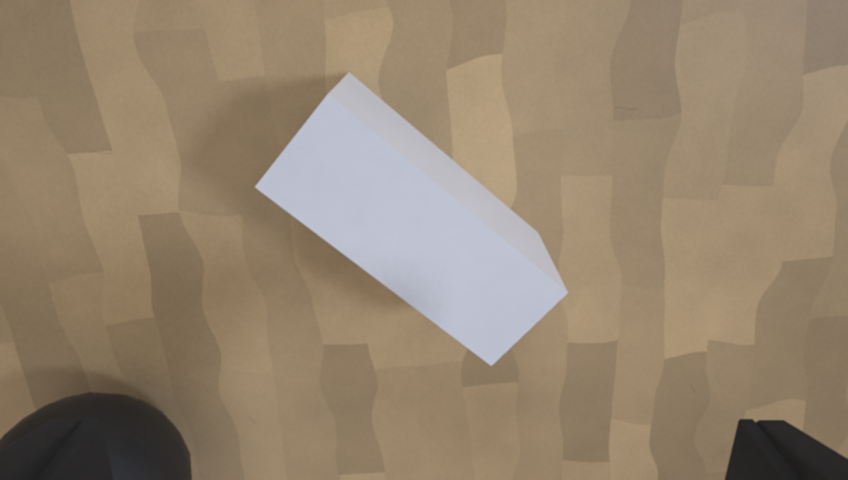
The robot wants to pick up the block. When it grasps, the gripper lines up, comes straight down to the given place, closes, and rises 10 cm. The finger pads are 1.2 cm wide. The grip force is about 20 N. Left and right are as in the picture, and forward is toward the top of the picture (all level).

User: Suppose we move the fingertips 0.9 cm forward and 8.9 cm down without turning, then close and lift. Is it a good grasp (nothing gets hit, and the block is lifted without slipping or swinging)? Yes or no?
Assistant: Yes
